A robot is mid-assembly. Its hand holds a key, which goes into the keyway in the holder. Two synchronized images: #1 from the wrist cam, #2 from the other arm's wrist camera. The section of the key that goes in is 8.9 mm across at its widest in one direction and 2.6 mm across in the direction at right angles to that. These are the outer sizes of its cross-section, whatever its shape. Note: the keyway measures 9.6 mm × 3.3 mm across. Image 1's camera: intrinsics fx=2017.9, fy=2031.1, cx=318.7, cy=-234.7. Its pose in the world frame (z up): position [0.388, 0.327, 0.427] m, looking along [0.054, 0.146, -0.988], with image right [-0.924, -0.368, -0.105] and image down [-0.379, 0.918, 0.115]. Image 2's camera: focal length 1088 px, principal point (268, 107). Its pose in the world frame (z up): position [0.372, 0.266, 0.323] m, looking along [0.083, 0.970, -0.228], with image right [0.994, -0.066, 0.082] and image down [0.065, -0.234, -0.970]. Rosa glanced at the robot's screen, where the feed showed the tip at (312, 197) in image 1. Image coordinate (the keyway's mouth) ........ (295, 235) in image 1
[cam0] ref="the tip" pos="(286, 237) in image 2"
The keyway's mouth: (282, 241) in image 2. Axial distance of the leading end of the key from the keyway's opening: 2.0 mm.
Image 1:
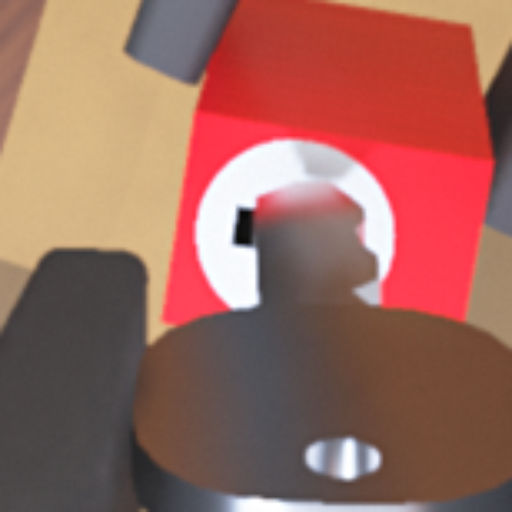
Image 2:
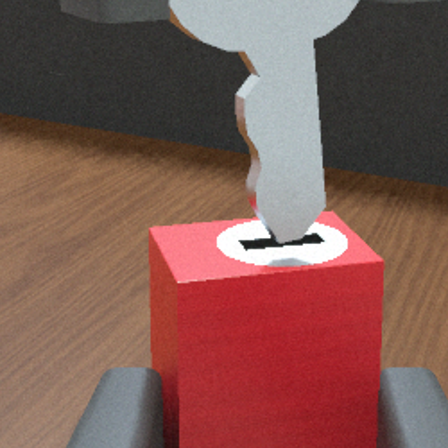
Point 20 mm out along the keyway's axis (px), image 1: (281, 347)
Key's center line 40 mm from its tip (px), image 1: (341, 486)
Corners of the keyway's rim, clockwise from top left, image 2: (237, 240), (317, 233), (327, 243), (245, 251)
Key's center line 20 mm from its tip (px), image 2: (271, 57)
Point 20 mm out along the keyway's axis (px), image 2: (284, 69)
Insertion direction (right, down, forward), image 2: [-0.01, 0.97, 0.24]
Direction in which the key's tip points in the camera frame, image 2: [0.08, 0.97, 0.23]
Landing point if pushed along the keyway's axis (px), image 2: (286, 254)
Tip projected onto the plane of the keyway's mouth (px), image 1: (313, 187)
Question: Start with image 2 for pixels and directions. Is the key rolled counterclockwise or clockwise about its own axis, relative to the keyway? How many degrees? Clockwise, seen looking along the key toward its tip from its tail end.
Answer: Counterclockwise, 7°
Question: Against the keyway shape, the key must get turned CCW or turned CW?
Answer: CW
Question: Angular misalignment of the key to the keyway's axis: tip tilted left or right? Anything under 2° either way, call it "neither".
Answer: Right
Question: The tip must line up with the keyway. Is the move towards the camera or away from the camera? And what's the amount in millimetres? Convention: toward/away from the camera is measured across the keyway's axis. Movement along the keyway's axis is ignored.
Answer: Away, 4 mm
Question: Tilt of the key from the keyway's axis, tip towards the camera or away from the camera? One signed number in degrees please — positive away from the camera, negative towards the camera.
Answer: -1
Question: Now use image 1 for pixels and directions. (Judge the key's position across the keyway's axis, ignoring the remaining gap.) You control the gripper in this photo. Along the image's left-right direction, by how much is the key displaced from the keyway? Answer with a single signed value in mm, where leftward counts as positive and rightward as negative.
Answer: -1 mm
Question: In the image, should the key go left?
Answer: Yes
